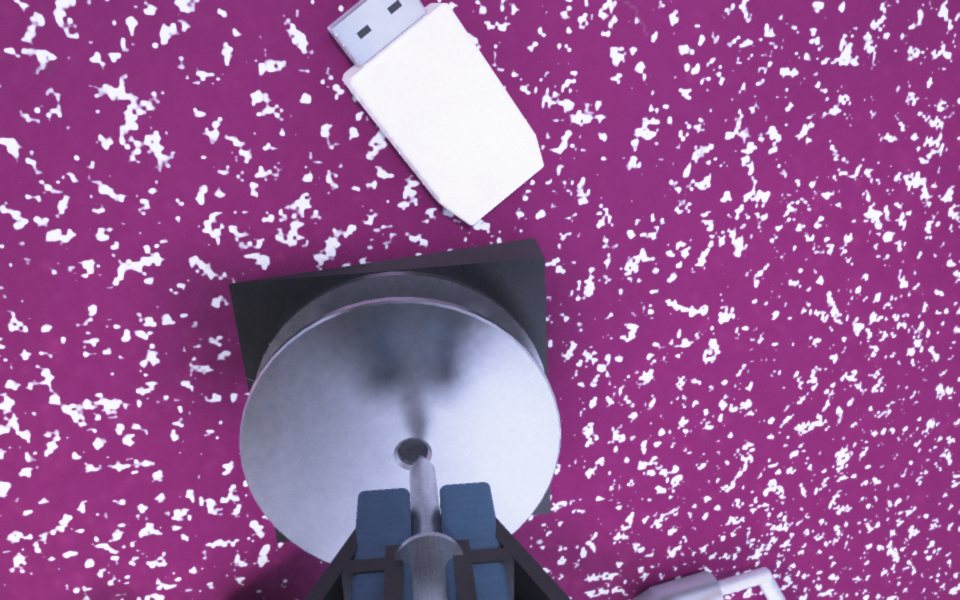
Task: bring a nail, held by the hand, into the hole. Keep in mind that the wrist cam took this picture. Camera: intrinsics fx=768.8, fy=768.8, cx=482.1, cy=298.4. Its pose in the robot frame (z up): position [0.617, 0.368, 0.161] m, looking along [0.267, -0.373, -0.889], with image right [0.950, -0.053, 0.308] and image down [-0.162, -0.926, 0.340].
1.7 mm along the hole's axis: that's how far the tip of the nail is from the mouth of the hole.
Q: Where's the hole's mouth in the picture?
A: (412, 454)

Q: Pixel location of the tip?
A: (421, 457)

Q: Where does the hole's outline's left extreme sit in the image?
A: (397, 455)

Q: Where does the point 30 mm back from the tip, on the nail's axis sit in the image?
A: (426, 535)

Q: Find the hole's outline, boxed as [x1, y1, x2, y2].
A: [397, 440, 428, 467]

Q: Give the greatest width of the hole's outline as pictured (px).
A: 31 px

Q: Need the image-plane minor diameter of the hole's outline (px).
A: 26 px

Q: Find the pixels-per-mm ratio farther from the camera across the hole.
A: 4.5

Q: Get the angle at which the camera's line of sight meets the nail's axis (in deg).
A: 22°

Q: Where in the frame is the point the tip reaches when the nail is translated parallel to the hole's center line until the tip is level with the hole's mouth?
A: (421, 452)

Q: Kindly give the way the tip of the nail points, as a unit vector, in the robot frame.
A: [0.19, -0.19, -0.96]

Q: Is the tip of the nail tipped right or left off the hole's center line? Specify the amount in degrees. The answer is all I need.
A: 0°

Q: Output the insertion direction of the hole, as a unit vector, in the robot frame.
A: [0.21, 0.00, -0.98]

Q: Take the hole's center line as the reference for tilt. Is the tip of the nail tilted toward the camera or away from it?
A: away

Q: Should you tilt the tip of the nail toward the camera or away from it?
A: toward

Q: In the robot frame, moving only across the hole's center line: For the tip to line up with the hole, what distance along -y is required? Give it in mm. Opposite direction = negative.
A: 0
